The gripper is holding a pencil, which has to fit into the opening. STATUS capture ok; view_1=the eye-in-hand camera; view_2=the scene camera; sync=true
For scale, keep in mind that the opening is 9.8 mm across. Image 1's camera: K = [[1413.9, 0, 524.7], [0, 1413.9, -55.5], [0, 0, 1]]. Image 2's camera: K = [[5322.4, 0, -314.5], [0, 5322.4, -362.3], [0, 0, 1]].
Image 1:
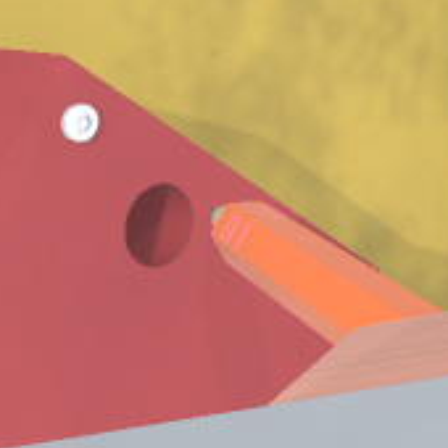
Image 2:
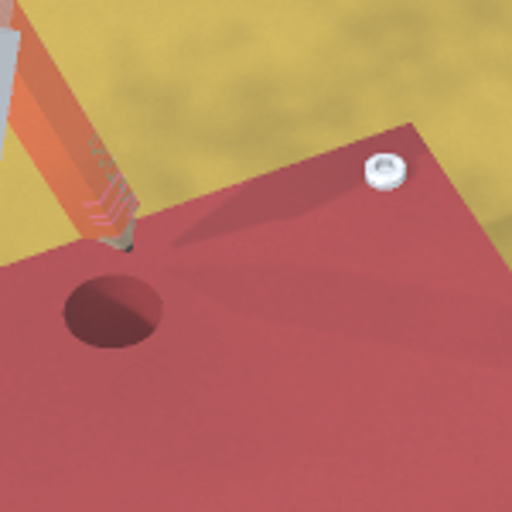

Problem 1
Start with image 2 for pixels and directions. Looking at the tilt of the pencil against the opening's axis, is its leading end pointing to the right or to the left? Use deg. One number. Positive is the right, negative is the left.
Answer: +12
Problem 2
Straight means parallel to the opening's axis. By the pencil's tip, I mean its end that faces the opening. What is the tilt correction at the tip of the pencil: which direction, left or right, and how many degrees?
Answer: Left, 12°
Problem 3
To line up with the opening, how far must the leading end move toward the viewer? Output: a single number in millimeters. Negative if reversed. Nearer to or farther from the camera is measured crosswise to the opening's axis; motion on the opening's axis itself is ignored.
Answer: +5
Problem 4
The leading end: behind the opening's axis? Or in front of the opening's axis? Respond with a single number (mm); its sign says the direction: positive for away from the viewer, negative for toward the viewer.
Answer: +5
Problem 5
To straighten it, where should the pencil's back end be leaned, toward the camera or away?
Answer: It should be leaned away from the camera.
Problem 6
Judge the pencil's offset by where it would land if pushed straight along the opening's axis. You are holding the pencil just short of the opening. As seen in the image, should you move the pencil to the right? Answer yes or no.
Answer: No
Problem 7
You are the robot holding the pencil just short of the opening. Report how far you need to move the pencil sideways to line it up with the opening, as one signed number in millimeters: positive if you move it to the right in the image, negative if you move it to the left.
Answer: -2 mm
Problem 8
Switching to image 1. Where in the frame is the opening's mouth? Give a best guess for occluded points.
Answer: (159, 225)
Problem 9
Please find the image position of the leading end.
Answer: (214, 211)
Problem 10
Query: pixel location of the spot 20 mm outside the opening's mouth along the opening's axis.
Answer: (273, 249)
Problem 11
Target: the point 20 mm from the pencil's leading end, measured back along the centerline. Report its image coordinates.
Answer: (270, 249)
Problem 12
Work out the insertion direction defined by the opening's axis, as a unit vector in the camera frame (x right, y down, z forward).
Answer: [-0.78, -0.01, 0.62]
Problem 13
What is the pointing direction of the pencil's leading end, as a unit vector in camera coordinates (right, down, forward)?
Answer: [-0.49, -0.04, 0.87]
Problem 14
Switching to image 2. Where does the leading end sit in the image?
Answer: (128, 248)
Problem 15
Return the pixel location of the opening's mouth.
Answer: (113, 311)
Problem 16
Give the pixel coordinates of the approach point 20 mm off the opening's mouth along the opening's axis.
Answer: (99, 172)
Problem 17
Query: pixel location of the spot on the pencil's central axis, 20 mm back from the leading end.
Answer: (79, 170)
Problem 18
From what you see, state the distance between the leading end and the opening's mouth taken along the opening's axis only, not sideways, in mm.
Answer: 3
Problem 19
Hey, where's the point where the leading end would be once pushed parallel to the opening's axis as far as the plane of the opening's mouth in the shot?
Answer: (130, 272)
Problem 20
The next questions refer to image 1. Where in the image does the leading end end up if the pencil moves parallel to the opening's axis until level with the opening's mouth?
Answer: (195, 207)
